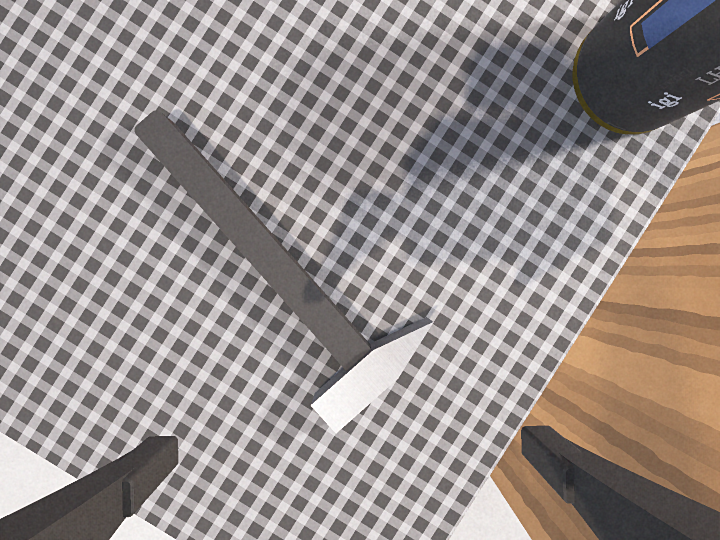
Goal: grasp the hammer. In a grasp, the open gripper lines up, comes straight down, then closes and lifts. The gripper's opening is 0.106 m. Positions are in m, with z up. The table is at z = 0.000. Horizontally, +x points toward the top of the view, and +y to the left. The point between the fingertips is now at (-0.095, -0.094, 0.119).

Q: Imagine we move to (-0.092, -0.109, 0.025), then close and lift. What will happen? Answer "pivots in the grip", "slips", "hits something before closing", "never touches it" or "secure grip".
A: never touches it

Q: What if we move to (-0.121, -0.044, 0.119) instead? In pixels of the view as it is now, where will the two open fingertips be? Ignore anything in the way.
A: (13, 536) and (359, 525)

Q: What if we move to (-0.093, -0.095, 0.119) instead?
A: (181, 442) and (523, 433)

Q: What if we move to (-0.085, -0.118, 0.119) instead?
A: (255, 418) and (594, 409)

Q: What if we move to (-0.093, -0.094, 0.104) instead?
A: (197, 424) and (501, 416)

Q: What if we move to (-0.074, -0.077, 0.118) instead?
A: (121, 383) and (465, 375)

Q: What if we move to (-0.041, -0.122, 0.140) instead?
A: (248, 278) and (663, 270)

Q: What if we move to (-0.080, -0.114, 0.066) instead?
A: (276, 361) and (513, 355)
